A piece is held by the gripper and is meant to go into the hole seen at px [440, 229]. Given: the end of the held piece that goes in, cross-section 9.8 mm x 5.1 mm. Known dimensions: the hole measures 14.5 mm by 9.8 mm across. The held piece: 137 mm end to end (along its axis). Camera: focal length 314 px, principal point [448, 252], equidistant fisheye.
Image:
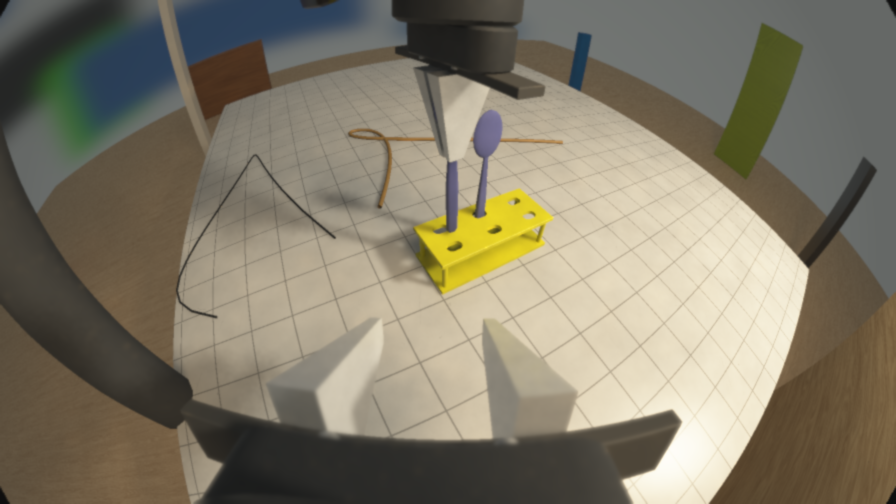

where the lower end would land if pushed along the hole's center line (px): [451, 234]
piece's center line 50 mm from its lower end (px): [451, 184]
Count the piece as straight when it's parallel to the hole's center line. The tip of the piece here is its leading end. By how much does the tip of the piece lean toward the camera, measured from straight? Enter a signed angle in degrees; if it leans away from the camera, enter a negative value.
-2°
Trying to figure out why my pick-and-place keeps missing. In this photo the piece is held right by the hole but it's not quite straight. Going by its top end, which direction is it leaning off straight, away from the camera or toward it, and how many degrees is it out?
Toward the camera, 2°
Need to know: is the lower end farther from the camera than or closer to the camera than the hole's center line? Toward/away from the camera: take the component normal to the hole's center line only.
closer
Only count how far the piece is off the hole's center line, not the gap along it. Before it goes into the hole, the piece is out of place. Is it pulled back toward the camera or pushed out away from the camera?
Pulled back
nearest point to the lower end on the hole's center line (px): [440, 225]
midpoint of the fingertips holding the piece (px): [451, 157]
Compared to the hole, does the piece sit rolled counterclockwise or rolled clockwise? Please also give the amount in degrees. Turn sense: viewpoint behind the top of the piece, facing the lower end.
Can't tell exactly from this view: probably between 33 deg clockwise and 3 deg clockwise. A closer look or another angle would help.
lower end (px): [451, 231]
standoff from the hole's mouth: 3.9 mm
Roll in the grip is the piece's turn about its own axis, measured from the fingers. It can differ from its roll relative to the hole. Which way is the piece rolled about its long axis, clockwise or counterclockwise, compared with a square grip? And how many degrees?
Hard to tell from this view: somewhere between 40 deg clockwise and 10 deg clockwise. A closer look or another angle would help.
